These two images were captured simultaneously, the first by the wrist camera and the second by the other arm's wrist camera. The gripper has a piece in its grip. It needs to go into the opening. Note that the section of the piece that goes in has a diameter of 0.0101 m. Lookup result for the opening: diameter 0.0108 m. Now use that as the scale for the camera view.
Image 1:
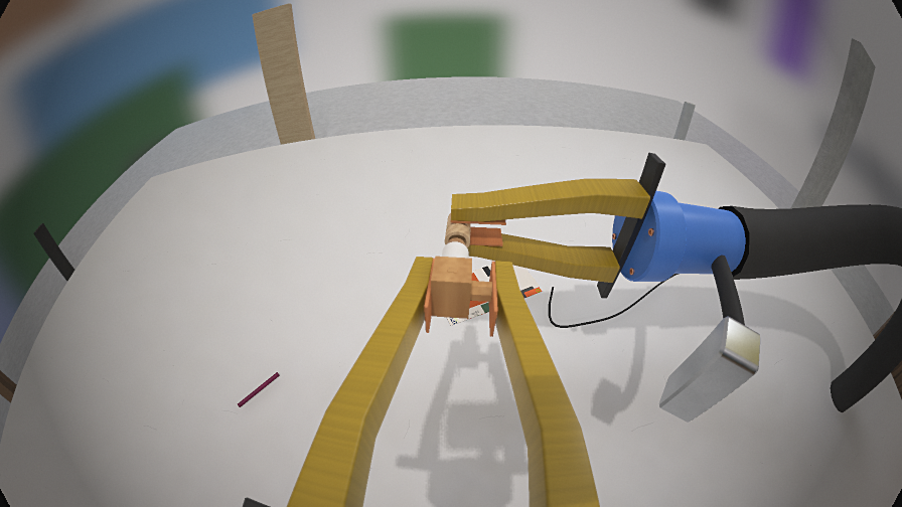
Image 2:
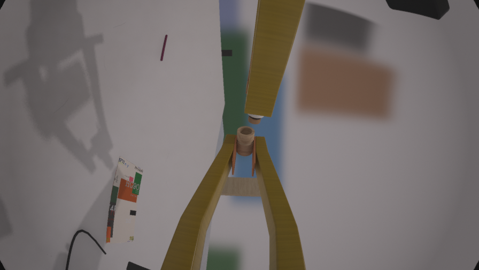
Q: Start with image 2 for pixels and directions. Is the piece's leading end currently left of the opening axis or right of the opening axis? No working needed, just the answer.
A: right
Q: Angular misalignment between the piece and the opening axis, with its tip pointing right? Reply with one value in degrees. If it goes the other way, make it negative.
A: -6
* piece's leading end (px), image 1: (456, 245)
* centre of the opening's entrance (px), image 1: (457, 241)
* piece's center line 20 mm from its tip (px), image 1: (453, 268)
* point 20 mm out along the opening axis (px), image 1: (455, 265)
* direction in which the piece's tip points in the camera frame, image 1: [0.07, -0.58, 0.81]
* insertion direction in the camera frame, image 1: [0.07, -0.66, 0.74]
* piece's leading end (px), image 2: (254, 121)
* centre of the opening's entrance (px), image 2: (245, 130)
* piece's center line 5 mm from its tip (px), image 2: (255, 115)
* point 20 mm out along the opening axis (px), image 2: (247, 109)
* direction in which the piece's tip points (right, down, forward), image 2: [-0.15, 0.80, 0.59]
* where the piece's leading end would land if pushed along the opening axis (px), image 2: (253, 131)
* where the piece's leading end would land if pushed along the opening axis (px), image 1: (457, 233)
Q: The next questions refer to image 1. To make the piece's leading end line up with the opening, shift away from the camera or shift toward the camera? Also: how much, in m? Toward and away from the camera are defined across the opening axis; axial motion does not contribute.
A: 0.006 m away
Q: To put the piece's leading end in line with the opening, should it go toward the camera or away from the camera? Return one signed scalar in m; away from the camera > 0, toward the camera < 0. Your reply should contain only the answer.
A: 0.006
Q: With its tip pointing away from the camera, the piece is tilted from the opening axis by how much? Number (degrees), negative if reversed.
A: 6
